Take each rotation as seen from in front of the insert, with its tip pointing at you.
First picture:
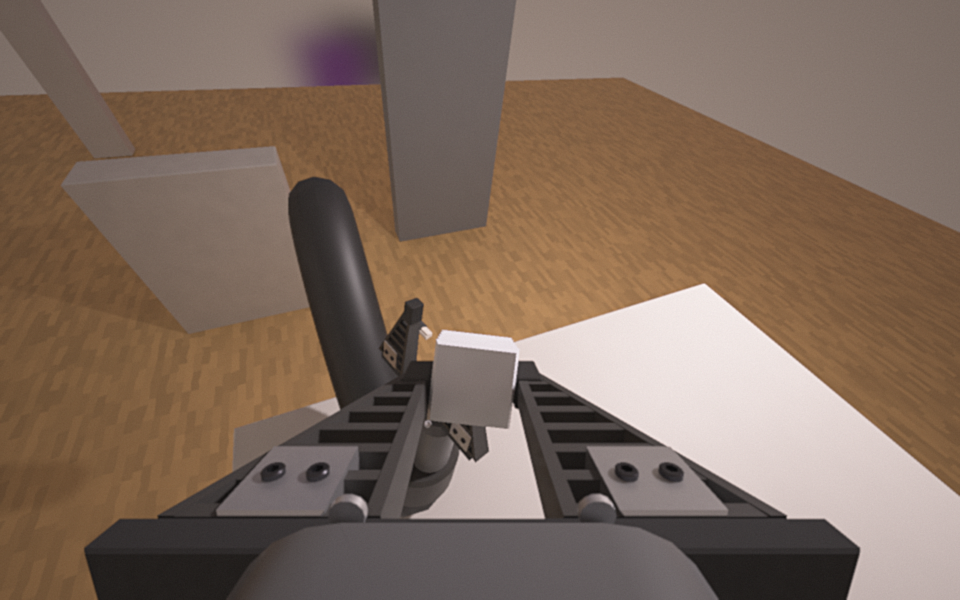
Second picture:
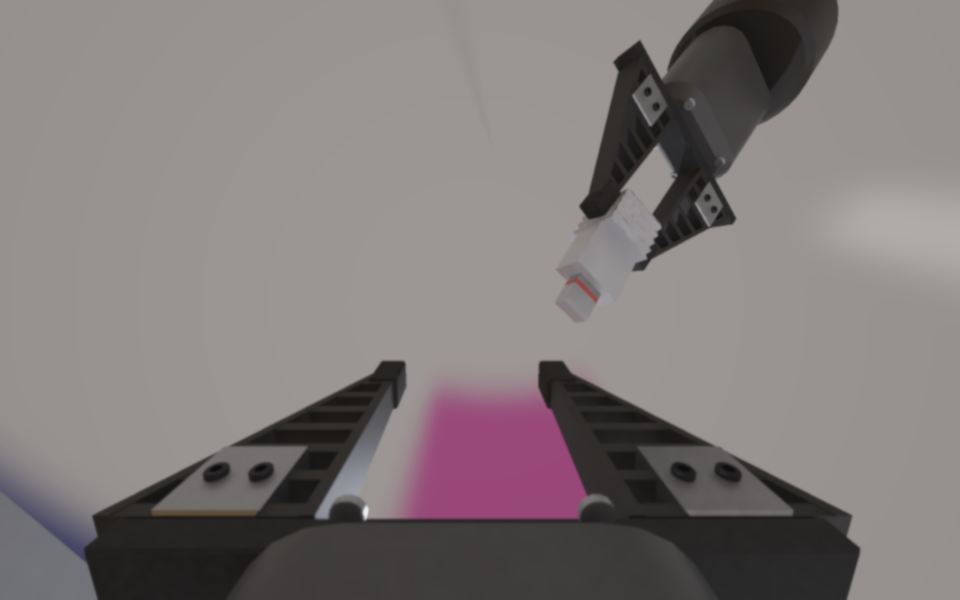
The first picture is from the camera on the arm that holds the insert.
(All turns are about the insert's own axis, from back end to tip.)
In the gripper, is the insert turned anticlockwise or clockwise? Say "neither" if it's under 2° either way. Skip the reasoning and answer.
Anticlockwise

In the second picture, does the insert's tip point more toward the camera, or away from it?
Toward

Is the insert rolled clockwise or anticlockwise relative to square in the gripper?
Anticlockwise
